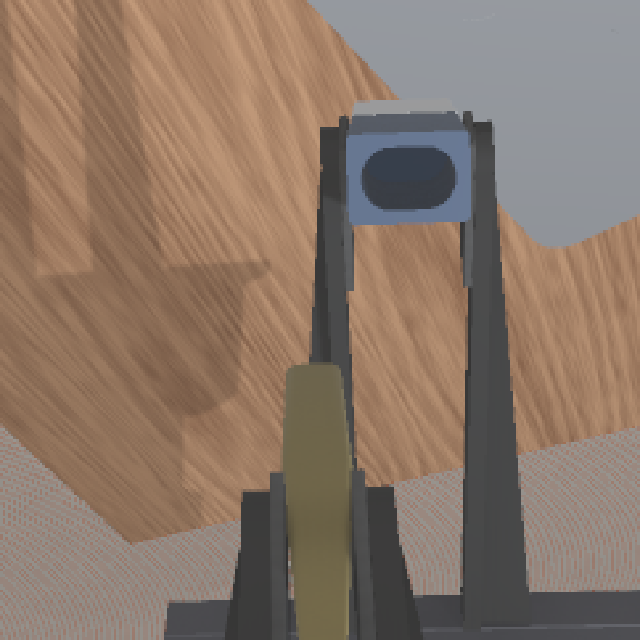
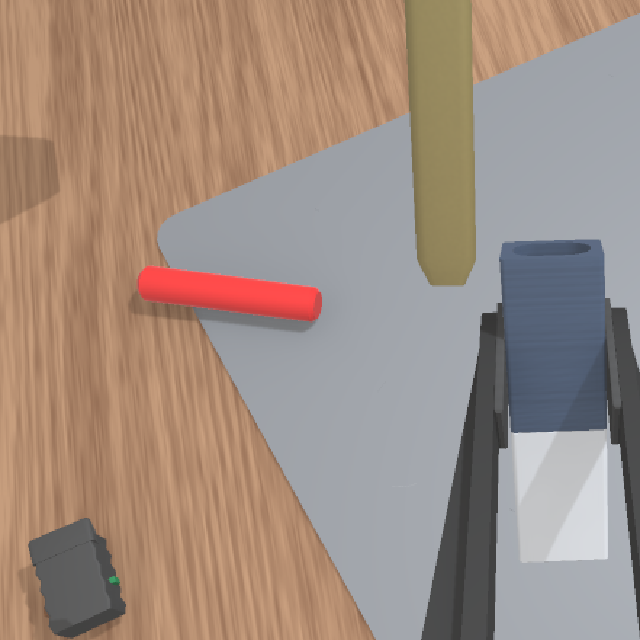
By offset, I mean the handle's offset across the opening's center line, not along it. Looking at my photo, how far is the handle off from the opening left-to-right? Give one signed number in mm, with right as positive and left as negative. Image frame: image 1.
-15 mm

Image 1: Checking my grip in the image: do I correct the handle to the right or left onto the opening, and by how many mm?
Right, 15 mm

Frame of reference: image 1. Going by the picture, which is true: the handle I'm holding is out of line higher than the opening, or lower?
lower

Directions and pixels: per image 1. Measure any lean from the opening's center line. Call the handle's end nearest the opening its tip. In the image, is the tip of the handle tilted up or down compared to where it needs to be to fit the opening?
down

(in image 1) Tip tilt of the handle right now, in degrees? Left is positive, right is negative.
+3°

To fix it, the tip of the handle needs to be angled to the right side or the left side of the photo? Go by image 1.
It needs to be angled to the right side.

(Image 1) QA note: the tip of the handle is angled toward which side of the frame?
Left
